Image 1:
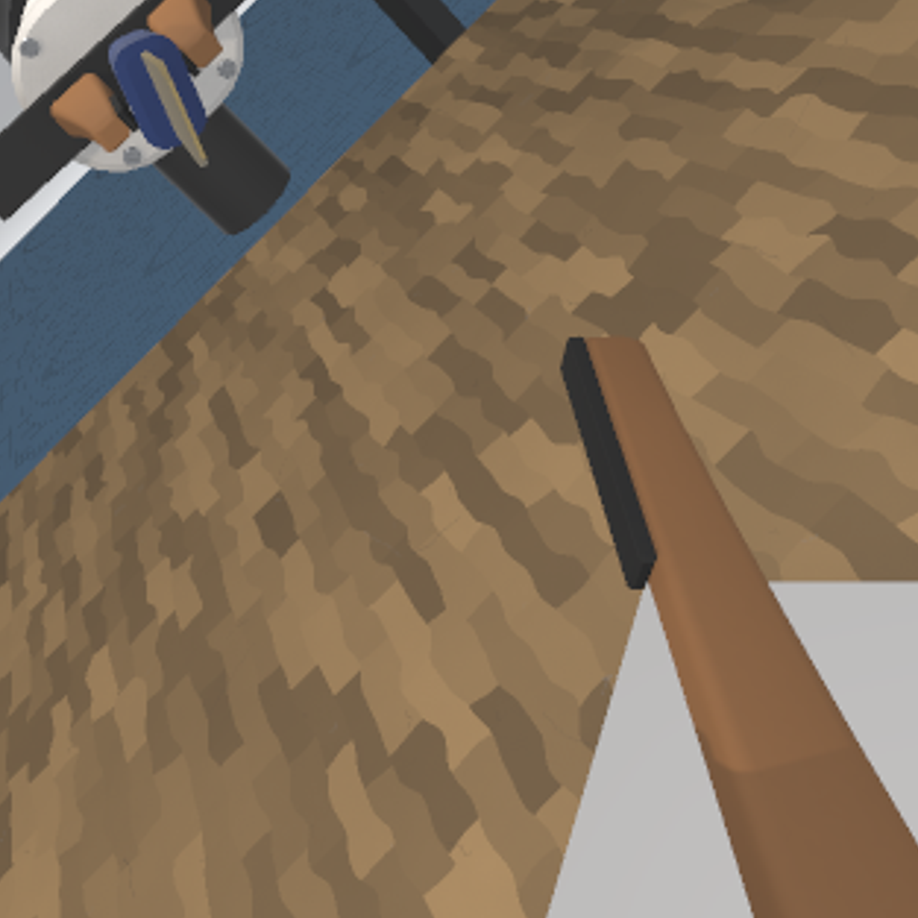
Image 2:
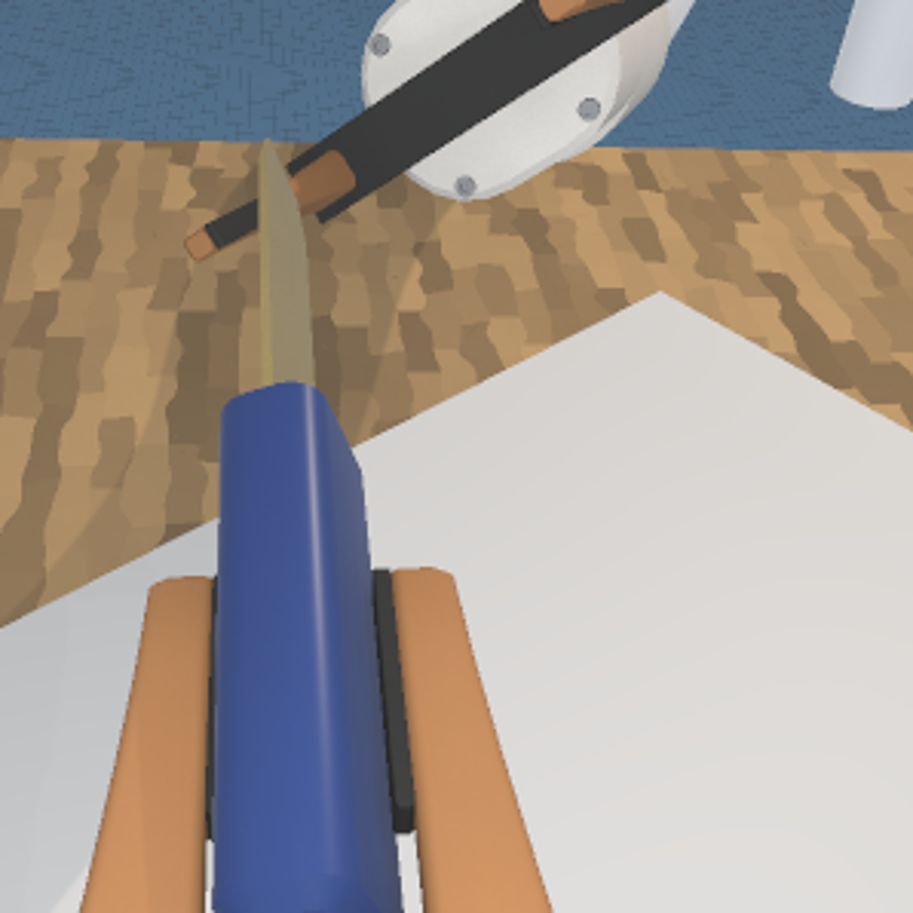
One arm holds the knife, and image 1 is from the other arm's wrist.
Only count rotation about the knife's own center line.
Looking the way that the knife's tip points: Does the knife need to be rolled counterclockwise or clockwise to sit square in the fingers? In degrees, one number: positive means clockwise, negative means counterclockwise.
19
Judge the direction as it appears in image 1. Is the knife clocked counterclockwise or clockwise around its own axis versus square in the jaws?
clockwise
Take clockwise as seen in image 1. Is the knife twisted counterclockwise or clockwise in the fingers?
clockwise
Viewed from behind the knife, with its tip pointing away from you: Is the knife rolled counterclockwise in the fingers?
yes
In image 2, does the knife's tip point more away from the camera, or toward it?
away
